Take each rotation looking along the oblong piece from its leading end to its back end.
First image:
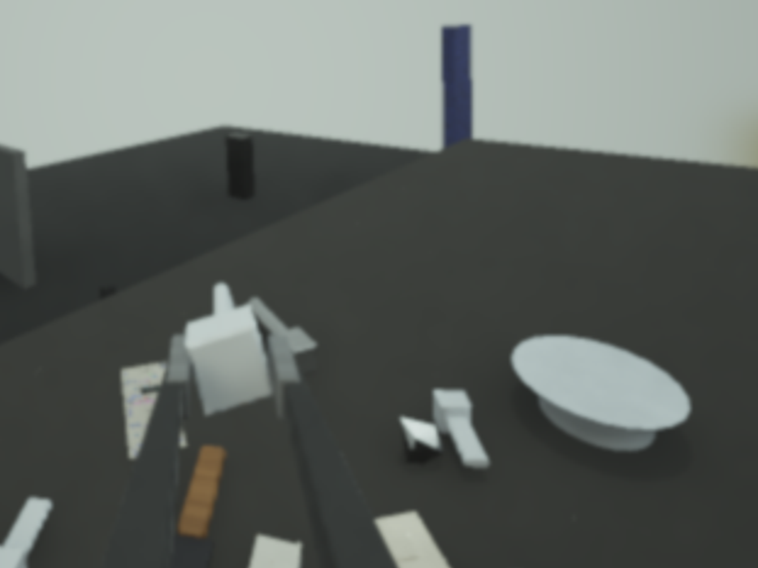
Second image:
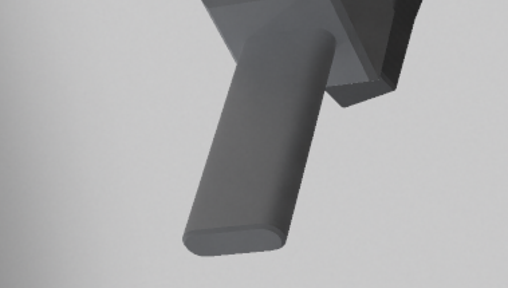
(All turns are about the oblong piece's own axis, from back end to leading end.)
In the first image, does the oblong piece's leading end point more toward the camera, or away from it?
Away

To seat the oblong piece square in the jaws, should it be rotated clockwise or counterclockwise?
Counterclockwise
